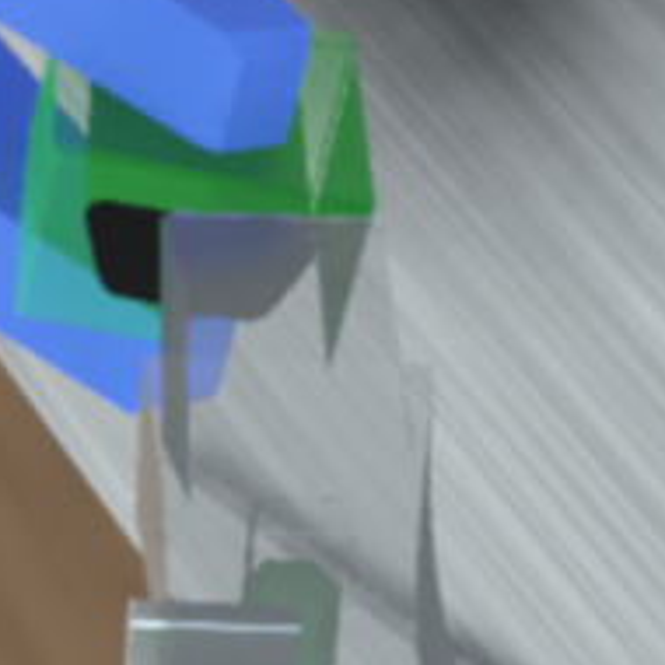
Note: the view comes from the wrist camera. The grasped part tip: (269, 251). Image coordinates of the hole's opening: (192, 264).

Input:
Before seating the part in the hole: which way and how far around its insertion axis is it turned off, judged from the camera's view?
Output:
counterclockwise 10°
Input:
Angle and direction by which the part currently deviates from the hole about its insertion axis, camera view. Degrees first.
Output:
10° counterclockwise
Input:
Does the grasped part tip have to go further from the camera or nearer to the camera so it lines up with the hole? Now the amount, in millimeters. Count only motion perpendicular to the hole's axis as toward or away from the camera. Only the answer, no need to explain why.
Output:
Further, 4 mm
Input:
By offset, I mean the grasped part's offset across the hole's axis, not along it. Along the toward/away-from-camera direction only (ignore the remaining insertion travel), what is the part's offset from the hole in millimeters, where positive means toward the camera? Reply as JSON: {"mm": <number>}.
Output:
{"mm": 4}
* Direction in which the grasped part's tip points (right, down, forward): [0.05, -0.50, 0.87]
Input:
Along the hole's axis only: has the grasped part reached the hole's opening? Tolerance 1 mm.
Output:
No
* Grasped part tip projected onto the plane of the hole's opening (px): (265, 193)
